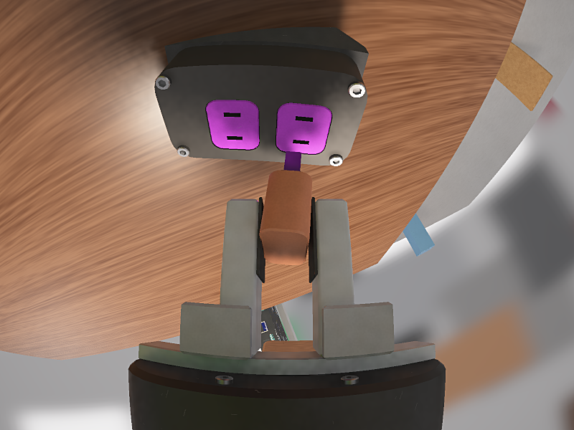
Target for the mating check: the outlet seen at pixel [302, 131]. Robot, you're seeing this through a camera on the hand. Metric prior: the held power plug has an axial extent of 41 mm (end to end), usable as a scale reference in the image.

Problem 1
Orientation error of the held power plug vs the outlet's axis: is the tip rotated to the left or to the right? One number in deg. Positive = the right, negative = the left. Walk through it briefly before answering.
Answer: Tip at (293, 162)
30 mm back along its center line: (287, 223)
If it were straight, that would be at (291, 224)
The difference has a component of 4.0 px to the left
At about 2.77 px/mm, that's 4.0 / 2.77 = 1.4 mm
Its back end leans asin(1.4 / 30) = 3° that way, so its tip points to the right
Answer: +3
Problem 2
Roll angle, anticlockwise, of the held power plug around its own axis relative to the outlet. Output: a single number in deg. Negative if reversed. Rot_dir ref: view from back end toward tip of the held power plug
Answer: +4
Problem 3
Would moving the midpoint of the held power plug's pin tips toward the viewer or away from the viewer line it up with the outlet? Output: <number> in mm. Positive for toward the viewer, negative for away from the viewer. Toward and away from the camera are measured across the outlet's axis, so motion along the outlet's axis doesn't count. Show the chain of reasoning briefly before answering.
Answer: Tip at (293, 162), outlet at (302, 131)
Gap along the axis ≈ 7.1 mm
Pushed straight in, it lands at (294, 151)
Its miss has a component of 20.5 px away from the viewer
Scale that way ≈ 1.71 px/mm
Offset = 20.5 / 1.71 = 12.0 mm
Answer: +12.0
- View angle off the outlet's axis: 40°
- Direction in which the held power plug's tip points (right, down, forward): [0.09, -0.85, 0.52]
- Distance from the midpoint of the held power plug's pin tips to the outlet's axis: 12.5 mm
